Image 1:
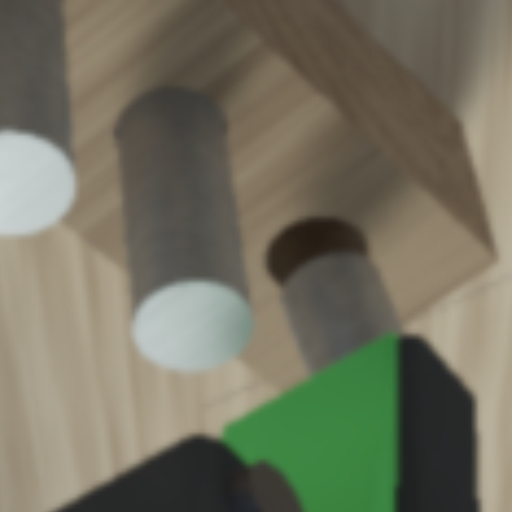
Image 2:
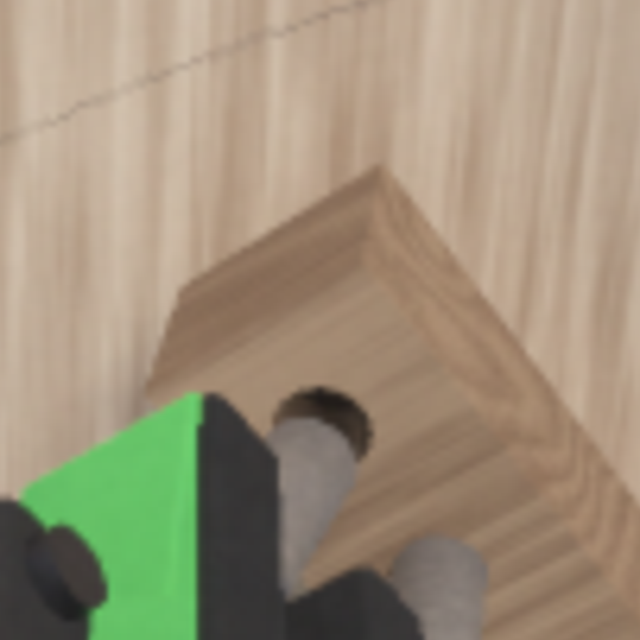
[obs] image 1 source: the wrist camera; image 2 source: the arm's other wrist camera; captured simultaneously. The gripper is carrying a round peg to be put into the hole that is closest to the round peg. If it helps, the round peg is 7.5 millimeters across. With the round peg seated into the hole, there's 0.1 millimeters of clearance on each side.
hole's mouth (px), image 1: [317, 256]
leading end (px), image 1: [330, 289]
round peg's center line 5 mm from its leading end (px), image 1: [350, 339]
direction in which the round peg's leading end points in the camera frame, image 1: [-0.31, -0.77, 0.56]
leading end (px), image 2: [308, 464]
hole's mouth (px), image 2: [321, 431]
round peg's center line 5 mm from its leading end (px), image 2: [289, 492]
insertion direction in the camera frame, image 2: [0.15, -0.57, 0.81]
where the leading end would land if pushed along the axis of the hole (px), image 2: [314, 434]
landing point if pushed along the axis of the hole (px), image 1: [323, 252]
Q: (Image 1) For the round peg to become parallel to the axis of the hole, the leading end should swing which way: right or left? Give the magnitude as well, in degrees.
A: right, 8.7°
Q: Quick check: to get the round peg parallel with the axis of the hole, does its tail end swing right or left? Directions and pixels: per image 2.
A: right
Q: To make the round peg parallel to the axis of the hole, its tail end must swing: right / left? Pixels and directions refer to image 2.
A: right
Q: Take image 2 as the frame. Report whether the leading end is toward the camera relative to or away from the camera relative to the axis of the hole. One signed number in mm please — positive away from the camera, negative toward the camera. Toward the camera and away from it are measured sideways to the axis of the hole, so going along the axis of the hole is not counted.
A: 0
